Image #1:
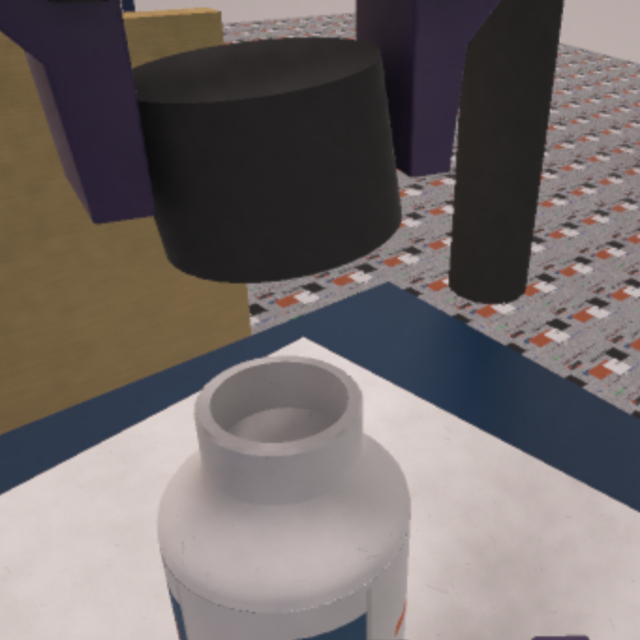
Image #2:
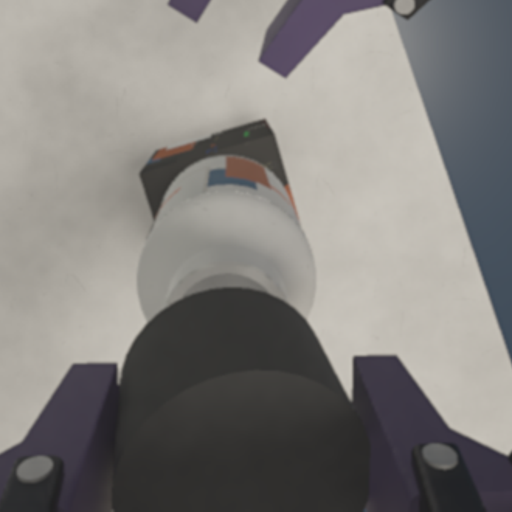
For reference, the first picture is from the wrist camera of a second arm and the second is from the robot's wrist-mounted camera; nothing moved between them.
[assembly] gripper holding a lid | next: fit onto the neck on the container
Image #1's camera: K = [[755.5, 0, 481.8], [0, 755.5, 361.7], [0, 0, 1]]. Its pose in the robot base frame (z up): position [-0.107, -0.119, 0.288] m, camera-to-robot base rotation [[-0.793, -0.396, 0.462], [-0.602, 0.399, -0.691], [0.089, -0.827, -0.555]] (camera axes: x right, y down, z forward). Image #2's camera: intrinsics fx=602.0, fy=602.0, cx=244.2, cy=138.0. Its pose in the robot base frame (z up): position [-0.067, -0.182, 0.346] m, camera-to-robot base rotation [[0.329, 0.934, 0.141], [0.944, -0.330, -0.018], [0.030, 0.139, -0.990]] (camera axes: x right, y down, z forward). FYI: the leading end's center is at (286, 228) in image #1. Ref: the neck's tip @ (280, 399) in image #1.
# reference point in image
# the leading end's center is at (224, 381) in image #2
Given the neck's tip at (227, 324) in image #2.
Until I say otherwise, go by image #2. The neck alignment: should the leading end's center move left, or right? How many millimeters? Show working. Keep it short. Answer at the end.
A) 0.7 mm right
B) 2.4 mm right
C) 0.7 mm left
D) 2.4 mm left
Leading end at (224, 381), neck at (227, 324)
Gap along the axis ≈ 46.1 mm
Pushed straight on, it lands at (224, 295)
Its miss has a component of 2.4 px left
Scale that way ≈ 3.46 px/mm
Offset = 2.4 / 3.46 = 0.7 mm
So: A
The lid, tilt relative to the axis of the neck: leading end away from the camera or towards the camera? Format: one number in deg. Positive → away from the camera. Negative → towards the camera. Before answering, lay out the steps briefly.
If it were straight, the lid would be seen about 30° from end-on
It's seen about 35° from end-on
Its rear end leans 35 - 30 = 5° away from the camera, so its leading end points towards the camera
So: -5
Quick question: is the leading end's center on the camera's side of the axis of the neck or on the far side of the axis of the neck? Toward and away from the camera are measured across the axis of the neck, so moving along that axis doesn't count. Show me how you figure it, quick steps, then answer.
Image #2: leading end at (224, 381), neck at (227, 324)
Image #1: leading end at (286, 228), neck at (280, 399)
Let g be the gap along the axis, d the offset away from image #2's camera, and s the offset to the right in image #2
s ≈ -0.7 mm
In image #2 it looks 11.6 mm out along the axis: 0.43 g + 0.91 d = 11.6
In image #1 it looks 32.1 mm out along the axis: 0.8 g + 0.57 d - 0.19 s = 32.1
Solving: g = 46.5 mm, d = -9.2 mm
So: camera's side
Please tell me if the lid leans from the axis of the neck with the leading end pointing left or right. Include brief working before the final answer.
Leading end at (224, 381)
20 mm back along its center line: (238, 448)
If it were straight, that would be at (223, 441)
The difference has a component of 14.5 px right
At about 5.56 px/mm, that's 14.5 / 5.56 = 2.6 mm
Its rear end leans asin(2.6 / 20) = 7° that way, so its leading end points left
So: left
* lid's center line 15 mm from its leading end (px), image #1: (269, 150)
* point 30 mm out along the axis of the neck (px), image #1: (272, 284)
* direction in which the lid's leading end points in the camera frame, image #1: [0.06, 0.82, 0.56]
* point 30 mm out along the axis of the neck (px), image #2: (227, 379)
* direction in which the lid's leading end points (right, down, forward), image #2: [-0.16, -0.21, 0.96]
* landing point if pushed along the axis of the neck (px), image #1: (298, 419)
